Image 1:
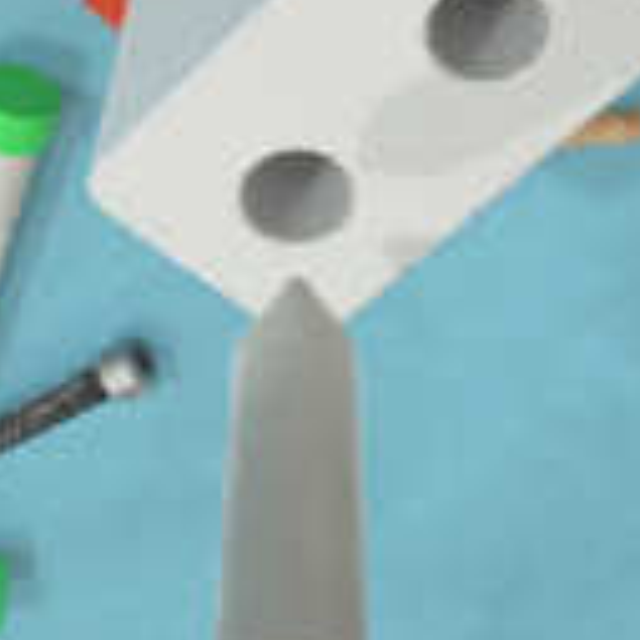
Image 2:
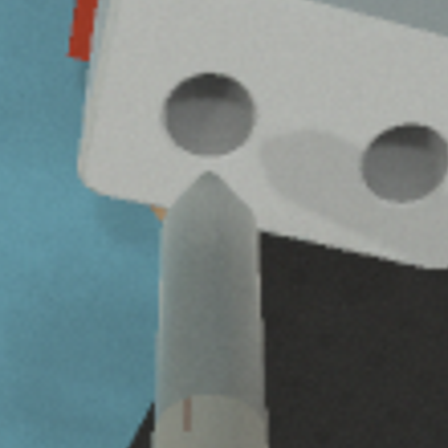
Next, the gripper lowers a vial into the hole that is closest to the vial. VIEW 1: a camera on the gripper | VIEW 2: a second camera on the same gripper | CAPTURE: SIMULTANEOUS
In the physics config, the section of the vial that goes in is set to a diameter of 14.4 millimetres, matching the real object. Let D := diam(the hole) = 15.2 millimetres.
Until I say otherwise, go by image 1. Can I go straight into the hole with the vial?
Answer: Yes. It's lined up and straight, so guide it straight in.
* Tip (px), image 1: (297, 289)
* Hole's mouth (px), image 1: (298, 200)
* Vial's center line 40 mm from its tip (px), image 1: (293, 549)
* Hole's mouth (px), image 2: (209, 119)
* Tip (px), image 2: (209, 181)
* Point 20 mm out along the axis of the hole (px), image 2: (209, 188)
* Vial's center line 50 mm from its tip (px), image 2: (210, 399)
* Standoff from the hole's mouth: 18.0 mm
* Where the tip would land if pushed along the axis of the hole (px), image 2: (209, 119)
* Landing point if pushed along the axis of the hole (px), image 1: (299, 201)
